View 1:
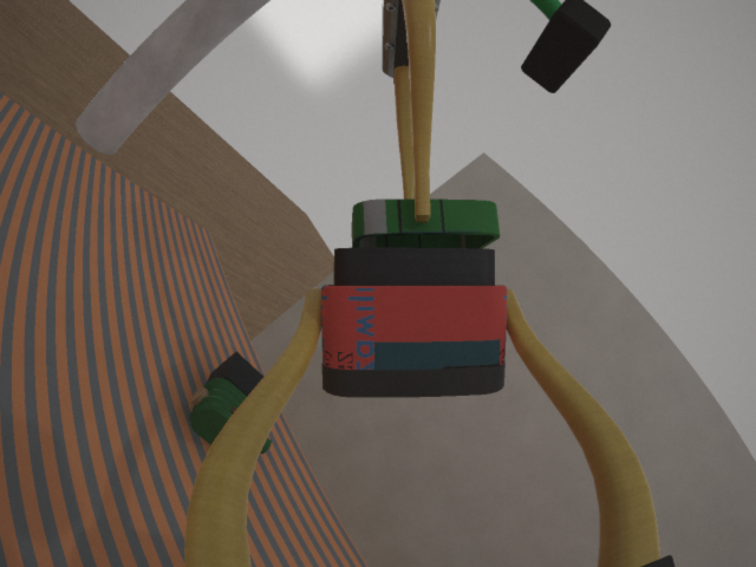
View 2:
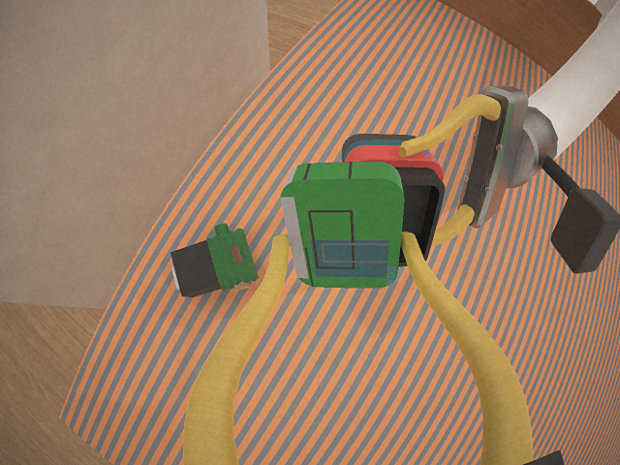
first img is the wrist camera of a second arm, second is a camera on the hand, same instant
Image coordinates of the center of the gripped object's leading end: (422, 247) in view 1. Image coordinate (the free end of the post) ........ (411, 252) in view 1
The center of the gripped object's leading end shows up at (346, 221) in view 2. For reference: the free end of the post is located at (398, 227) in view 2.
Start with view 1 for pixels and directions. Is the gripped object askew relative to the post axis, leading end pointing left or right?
right
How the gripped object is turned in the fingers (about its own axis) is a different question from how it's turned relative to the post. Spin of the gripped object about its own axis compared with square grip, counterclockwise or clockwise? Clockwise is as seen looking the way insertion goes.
counterclockwise
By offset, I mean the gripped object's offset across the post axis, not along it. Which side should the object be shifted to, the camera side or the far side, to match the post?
The camera side, 26.0 mm.
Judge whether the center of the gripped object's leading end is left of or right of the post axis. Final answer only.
right
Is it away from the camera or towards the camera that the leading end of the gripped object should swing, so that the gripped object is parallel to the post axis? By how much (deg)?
8° away
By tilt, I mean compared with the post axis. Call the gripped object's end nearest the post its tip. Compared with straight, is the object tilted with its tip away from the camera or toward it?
It's tilted with its tip toward the camera.
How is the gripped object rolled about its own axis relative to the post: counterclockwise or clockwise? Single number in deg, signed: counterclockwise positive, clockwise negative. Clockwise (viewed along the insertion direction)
5
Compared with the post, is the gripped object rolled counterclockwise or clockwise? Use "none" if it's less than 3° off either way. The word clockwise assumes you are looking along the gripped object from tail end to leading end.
counterclockwise
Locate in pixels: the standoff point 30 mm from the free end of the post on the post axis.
(410, 170)
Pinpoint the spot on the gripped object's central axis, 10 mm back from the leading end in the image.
(420, 224)
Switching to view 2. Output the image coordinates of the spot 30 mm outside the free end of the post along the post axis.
(413, 272)
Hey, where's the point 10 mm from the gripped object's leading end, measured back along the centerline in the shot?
(344, 236)
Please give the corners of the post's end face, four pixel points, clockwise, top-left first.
(360, 178), (447, 179), (425, 265), (353, 268)
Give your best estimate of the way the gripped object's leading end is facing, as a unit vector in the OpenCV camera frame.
[0.14, -0.64, 0.75]
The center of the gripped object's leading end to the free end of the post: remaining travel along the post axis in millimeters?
4.0 mm
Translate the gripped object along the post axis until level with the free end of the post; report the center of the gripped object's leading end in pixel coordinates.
(345, 216)
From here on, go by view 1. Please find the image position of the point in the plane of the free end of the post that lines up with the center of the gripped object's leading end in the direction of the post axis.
(422, 256)
